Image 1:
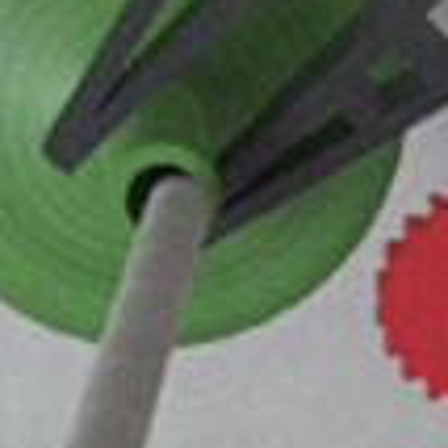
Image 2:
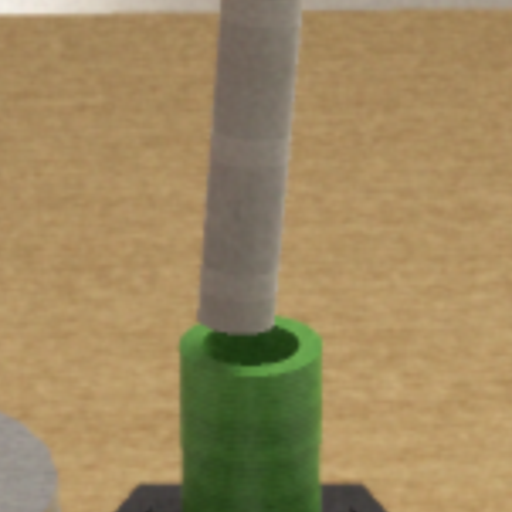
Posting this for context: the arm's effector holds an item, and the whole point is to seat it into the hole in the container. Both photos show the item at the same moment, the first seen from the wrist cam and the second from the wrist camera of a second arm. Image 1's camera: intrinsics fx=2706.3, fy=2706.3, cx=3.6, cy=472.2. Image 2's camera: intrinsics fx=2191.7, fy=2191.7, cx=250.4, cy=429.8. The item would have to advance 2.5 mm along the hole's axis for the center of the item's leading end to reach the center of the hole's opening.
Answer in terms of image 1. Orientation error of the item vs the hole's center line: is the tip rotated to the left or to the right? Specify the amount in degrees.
7 degrees right
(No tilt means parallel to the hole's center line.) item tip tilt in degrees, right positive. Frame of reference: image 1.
7
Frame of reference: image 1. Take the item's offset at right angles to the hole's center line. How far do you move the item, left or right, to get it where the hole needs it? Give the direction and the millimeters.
1.5 mm left
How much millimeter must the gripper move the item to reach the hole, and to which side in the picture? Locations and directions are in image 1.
1.5 mm to the left
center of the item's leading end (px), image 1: (179, 207)
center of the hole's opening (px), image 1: (162, 199)
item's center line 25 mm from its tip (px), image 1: (156, 281)
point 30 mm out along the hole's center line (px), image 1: (171, 286)
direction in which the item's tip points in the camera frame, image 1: [0.14, -0.36, 0.92]
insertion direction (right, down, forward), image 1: [0.03, -0.36, 0.93]
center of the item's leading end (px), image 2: (235, 320)
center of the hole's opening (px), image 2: (250, 344)
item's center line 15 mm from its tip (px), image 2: (250, 133)
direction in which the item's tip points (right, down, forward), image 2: [-0.08, 0.92, 0.39]
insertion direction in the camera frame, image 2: [0.00, 0.88, 0.47]
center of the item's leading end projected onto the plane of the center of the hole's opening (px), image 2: (235, 349)
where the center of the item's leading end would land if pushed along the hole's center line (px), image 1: (178, 200)
